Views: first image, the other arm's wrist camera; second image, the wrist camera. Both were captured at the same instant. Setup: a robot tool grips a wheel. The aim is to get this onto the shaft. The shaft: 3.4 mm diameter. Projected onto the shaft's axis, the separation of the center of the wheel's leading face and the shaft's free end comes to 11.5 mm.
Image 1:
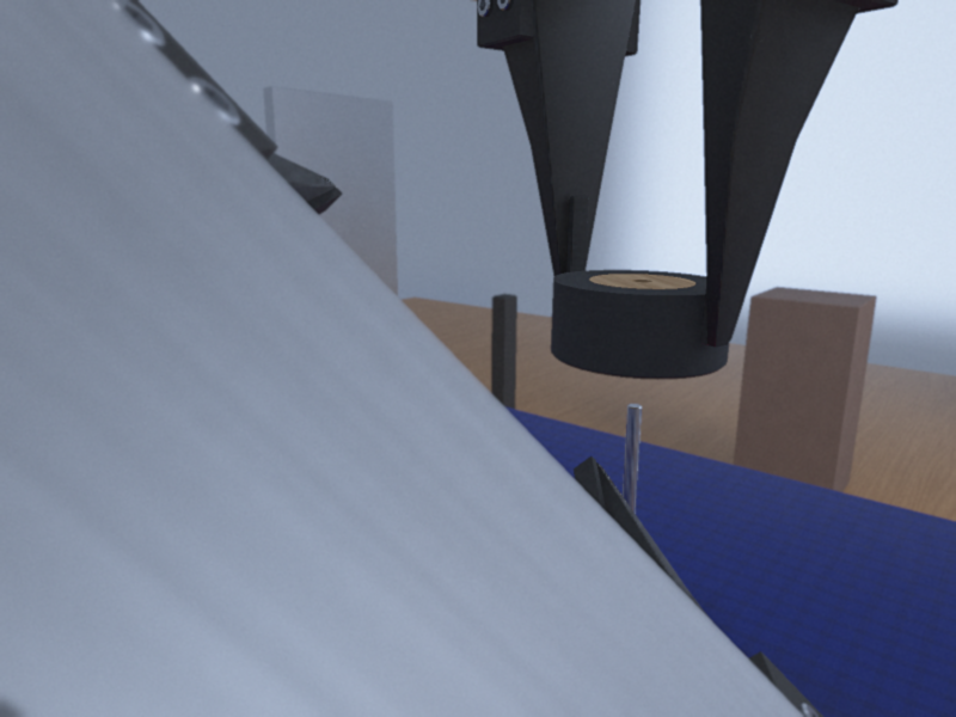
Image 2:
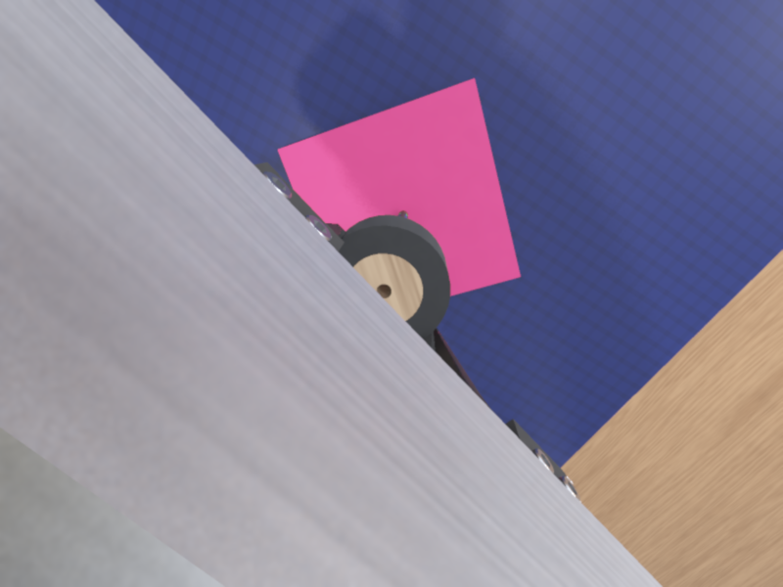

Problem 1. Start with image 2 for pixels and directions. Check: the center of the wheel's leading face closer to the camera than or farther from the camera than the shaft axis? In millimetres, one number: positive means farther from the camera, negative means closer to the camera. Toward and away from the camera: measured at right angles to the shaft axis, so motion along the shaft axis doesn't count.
-2.8
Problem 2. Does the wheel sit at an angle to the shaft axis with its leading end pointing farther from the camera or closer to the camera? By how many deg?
0°
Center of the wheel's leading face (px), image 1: x=636, y=356
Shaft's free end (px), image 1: x=634, y=405
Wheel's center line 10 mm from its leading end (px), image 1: x=639, y=315
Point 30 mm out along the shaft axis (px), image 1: x=642, y=280
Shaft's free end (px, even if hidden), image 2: x=390, y=270
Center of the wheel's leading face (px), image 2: x=387, y=273
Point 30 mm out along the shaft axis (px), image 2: x=383, y=300
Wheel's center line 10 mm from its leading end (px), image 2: x=385, y=282
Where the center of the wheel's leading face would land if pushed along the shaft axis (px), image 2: x=390, y=263
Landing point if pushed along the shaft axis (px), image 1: x=633, y=401
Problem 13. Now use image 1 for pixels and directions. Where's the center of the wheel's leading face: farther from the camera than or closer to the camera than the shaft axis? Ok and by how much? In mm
2.8 mm farther
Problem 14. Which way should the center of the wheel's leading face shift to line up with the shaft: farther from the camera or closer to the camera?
Closer
